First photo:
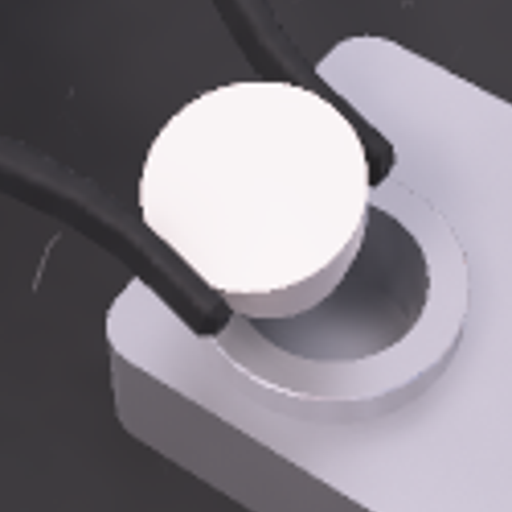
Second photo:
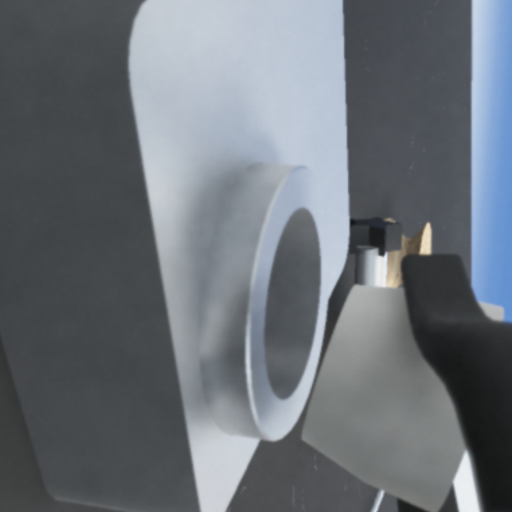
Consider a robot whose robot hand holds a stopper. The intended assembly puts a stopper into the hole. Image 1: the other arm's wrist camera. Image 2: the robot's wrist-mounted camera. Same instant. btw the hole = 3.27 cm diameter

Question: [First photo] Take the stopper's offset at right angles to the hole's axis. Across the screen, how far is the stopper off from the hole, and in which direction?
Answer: 10.0 mm to the left
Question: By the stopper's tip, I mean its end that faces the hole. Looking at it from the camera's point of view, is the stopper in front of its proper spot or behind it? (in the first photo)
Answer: behind
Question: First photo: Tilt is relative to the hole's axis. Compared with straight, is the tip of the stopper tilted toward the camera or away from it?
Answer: The tip is tilted 13° away from the camera.
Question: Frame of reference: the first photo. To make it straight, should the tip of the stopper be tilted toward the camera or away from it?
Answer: The tip should be tilted 13° toward the camera.
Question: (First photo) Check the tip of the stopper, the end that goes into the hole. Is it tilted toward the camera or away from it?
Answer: Away from it
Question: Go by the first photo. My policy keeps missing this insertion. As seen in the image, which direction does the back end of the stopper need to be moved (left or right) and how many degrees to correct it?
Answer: Right, 8 degrees
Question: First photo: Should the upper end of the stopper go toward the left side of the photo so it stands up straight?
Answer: No
